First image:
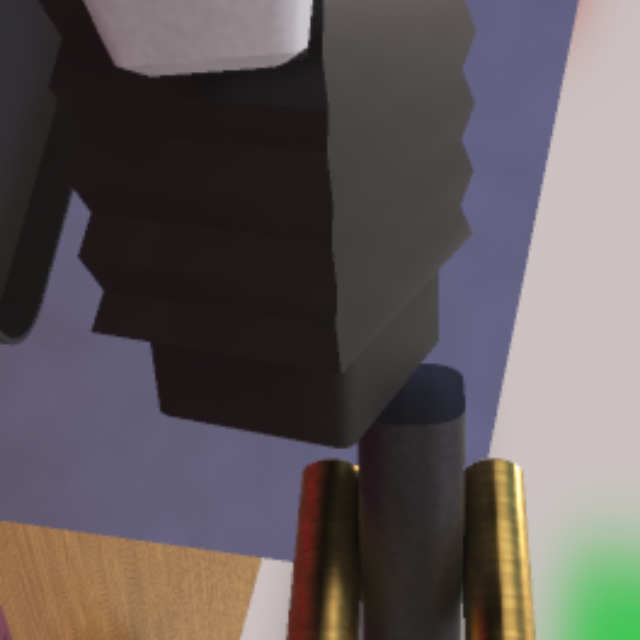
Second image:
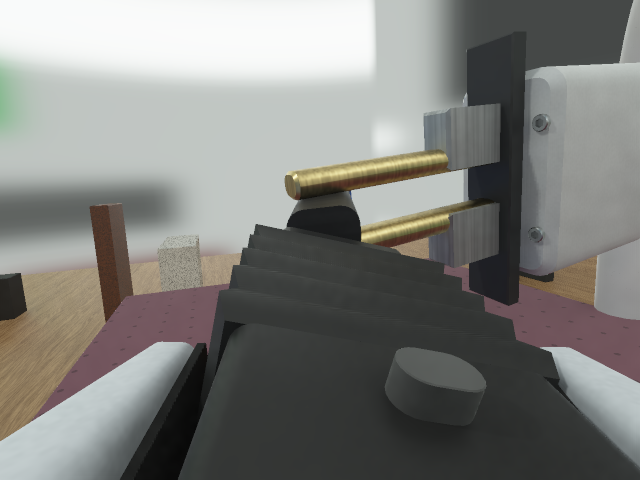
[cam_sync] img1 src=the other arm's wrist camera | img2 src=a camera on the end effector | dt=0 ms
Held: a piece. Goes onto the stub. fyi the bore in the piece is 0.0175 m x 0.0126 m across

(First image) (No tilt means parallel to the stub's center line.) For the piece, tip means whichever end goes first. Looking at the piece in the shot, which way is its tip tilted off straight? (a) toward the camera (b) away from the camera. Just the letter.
b
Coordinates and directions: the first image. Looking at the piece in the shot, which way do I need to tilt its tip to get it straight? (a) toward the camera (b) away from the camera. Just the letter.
a
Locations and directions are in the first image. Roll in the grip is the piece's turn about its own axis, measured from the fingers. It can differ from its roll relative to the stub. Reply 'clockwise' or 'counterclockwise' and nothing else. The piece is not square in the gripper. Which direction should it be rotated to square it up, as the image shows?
counterclockwise
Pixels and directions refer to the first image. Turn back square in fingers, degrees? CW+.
-13°
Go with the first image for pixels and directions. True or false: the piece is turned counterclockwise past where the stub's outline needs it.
False
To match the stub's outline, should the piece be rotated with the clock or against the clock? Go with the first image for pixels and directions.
against
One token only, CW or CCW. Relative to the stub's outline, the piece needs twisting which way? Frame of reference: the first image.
CCW
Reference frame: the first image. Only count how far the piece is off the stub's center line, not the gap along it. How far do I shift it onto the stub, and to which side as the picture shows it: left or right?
11 mm to the right
